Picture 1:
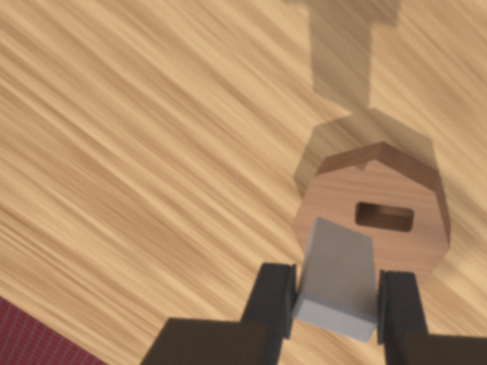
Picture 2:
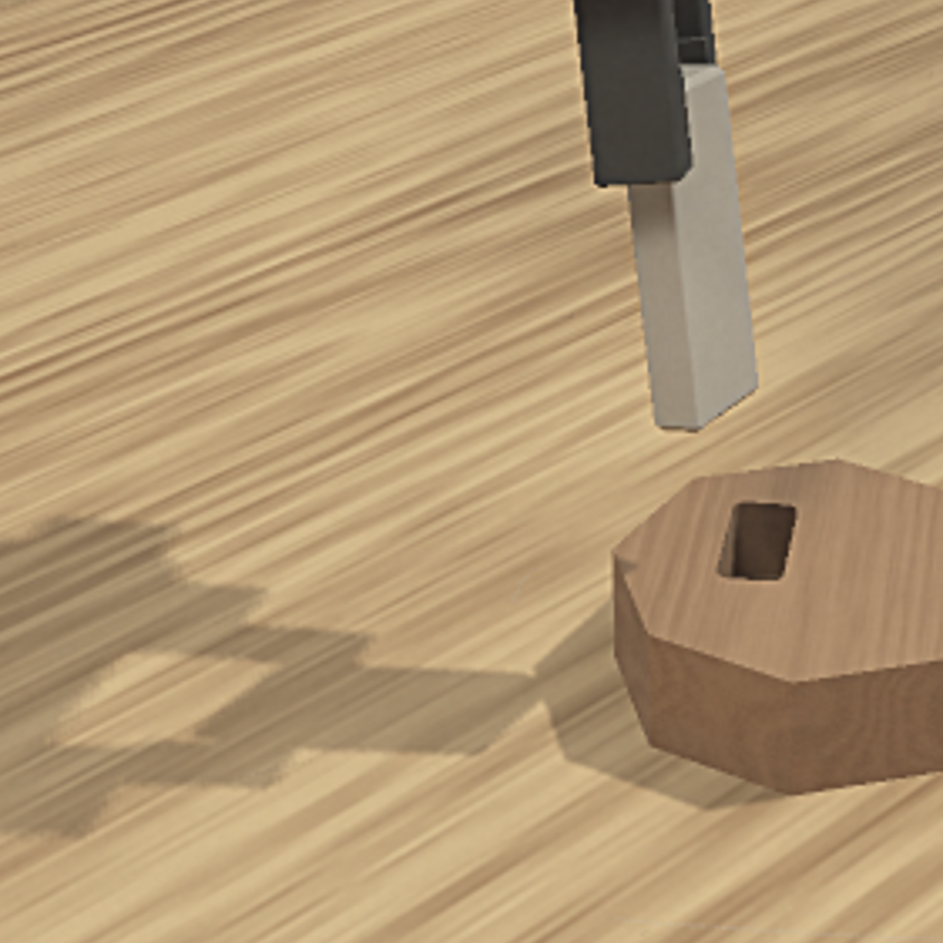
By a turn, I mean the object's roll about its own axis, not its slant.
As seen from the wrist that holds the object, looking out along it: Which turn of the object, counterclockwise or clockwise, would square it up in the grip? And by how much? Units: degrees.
Counterclockwise, 18.8°
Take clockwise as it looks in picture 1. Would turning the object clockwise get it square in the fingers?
No
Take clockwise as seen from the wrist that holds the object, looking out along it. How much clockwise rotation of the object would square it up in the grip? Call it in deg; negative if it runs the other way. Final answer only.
-18.8
